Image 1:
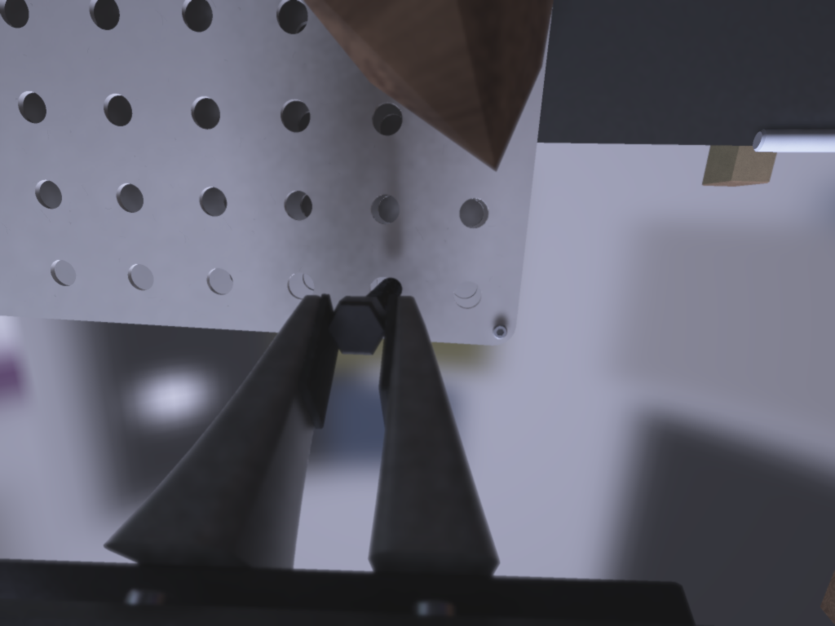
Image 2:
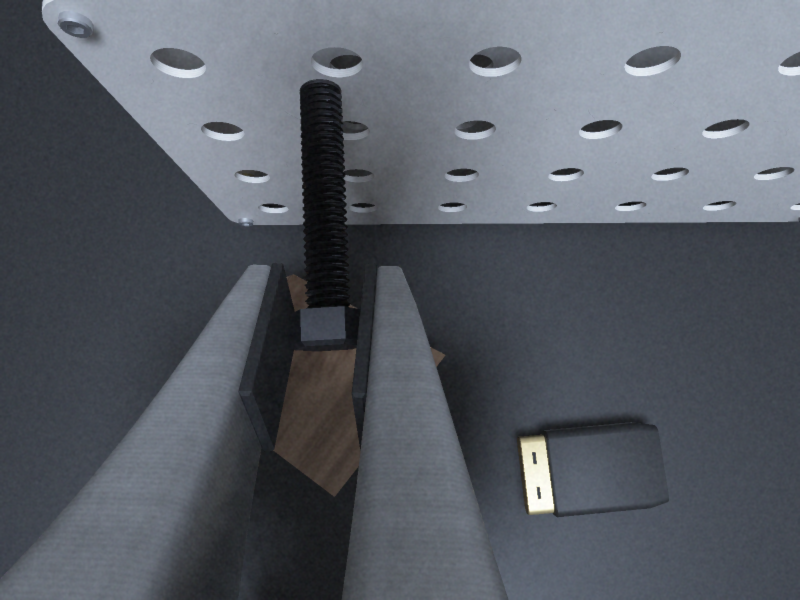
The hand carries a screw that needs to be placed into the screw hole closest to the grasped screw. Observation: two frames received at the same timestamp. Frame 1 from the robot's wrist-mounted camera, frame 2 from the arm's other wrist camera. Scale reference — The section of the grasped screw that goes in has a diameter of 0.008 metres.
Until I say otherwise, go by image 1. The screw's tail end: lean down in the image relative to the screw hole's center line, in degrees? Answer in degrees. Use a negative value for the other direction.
0
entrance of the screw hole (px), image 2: (337, 63)
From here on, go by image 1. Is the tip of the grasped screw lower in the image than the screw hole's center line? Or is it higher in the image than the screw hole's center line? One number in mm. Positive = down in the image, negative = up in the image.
-1.5
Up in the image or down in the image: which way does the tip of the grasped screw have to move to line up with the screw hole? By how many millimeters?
down, 1.5 mm
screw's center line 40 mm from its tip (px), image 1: (363, 319)
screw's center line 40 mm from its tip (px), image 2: (327, 301)
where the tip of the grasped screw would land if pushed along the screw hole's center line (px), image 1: (392, 286)
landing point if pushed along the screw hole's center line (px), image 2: (320, 68)
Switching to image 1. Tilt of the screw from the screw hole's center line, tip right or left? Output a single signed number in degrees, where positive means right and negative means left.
+3
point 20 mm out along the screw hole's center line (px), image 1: (374, 303)
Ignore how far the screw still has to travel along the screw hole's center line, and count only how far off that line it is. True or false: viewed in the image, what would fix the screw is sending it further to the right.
False
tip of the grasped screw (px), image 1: (391, 288)
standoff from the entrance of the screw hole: 4.4 mm
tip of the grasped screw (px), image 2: (320, 89)
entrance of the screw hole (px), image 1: (383, 290)
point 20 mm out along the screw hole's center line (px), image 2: (335, 165)
